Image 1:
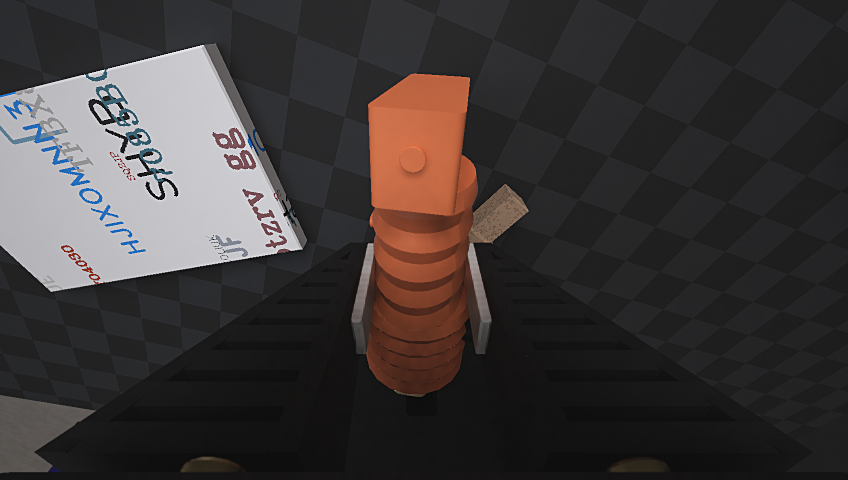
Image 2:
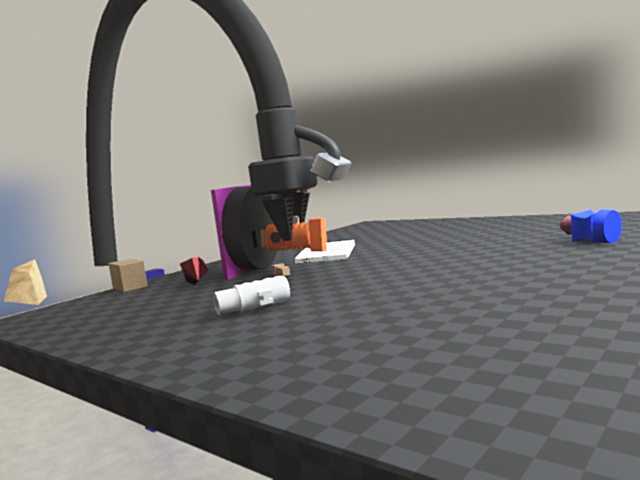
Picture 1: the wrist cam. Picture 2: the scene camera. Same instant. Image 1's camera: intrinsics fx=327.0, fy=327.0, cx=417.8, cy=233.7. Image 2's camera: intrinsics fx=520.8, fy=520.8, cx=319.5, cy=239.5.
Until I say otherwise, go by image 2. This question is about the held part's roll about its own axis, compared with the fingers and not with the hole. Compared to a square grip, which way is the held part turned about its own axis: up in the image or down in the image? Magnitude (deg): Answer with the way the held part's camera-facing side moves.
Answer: 8° up
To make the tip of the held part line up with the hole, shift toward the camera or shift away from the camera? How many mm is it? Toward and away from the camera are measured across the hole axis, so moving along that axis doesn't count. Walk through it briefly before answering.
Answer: Image 2: tip at (262, 238), hole at (254, 239)
Image 1: tip at (414, 365), hole at (421, 384)
Let g be the gap along the axis, d the offset away from image 2's camera, and s the offset downward in image 2
s ≈ -0.6 mm
In image 2 it looks 10.5 mm out along the axis: 0.87 g + 0.49 d = 10.5
In image 1 it looks -2.6 mm across the axis (right is positive): -1.0 d + 0.08 s = -2.6
Solving: g = 10.6 mm, d = 2.6 mm
=> 2.6 mm toward
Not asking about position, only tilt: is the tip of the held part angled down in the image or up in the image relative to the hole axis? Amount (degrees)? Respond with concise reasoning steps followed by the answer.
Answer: Tip at (262, 238)
50 mm back along its center line: (298, 236)
If it were straight, that would be at (298, 235)
The difference has a component of 0.5 px down in the image
At about 0.82 px/mm, that's 0.5 / 0.82 = 0.6 mm
Its tail end leans asin(0.6 / 50) = 1° that way, so its tip points up in the image
=> 1° up
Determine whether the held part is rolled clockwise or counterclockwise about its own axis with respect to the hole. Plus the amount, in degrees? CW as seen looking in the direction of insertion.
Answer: 8° clockwise
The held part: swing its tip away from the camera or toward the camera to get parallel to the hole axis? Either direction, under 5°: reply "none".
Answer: none
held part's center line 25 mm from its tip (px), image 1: (417, 310)
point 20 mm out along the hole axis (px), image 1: (423, 346)
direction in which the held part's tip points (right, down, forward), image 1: [-0.04, 0.84, 0.54]
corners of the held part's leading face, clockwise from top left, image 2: (260, 230), (264, 230), (265, 246), (261, 246)
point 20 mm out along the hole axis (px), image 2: (268, 238)
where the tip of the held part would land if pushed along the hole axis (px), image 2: (255, 238)
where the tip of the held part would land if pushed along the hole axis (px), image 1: (414, 384)
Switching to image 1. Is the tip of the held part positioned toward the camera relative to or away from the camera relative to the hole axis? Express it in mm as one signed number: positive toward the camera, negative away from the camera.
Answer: 0.4
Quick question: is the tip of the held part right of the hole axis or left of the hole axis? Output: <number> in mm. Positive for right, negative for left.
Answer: -2.6
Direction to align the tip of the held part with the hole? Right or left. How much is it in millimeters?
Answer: 2.6 mm right
